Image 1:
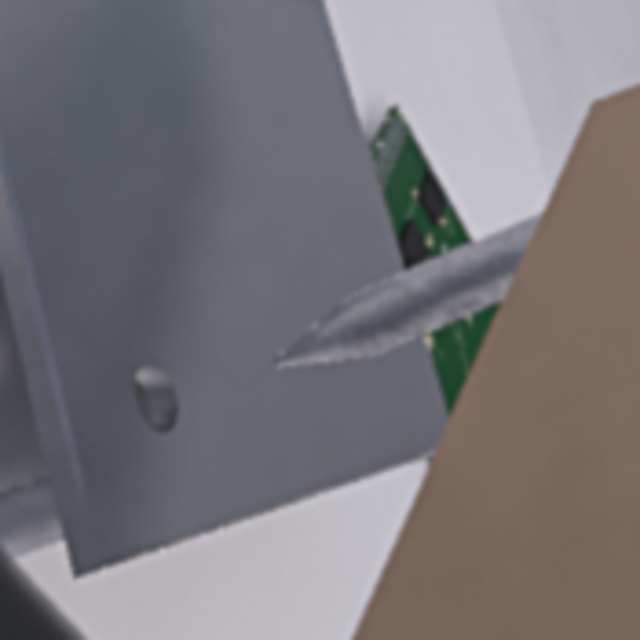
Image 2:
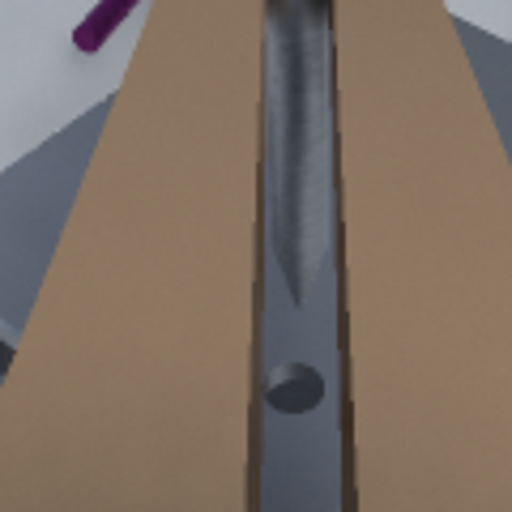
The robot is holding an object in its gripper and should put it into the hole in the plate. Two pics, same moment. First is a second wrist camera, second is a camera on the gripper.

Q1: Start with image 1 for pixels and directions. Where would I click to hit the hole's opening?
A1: (157, 398)
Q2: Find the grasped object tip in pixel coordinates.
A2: (277, 362)
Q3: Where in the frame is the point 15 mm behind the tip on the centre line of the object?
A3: (451, 286)
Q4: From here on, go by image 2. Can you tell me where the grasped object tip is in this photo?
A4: (300, 306)
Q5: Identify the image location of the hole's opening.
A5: (293, 387)
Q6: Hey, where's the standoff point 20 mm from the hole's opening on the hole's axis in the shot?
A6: (292, 220)
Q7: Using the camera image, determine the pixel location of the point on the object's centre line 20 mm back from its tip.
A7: (299, 115)
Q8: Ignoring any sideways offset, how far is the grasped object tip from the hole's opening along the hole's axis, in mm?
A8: 10 mm
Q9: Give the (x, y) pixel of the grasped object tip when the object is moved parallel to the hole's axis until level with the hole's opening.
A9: (300, 391)
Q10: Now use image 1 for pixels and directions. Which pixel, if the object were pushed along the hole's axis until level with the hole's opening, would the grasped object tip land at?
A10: (159, 407)
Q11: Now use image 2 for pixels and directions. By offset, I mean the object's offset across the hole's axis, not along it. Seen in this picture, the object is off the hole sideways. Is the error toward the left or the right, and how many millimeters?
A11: Toward the right, 1 mm
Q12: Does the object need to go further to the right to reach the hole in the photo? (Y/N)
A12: N
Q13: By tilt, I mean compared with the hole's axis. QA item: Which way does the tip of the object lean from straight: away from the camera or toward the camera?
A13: The tip leans 4° toward the camera.
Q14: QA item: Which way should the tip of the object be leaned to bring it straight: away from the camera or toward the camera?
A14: The tip should be leaned 4° away from the camera.
